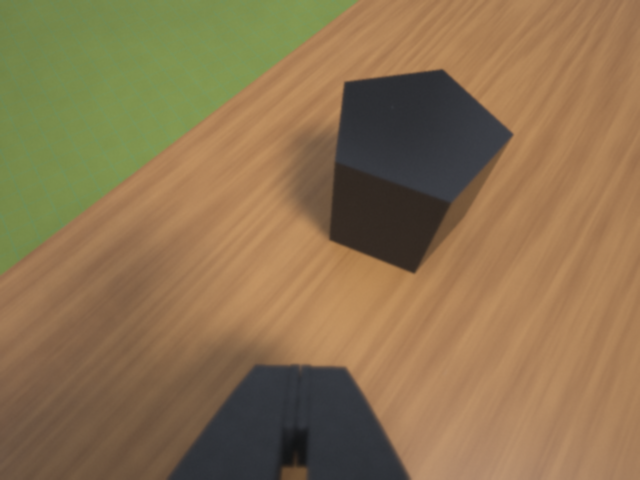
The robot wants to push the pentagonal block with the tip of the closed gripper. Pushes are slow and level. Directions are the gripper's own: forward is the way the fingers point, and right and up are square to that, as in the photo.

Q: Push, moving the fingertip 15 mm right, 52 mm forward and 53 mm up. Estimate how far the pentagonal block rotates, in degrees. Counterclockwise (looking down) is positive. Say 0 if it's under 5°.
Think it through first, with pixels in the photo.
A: The push goes from [300, 381] to [360, 126].
In the photo, it goes mostly up.
The center of mass is at [402, 173]. Projected to the push's height, it's at [413, 135].
The push's line passes left of the center of mass.
Pushing up, left of the center of mass, turns it clockwise.
Answer: -26
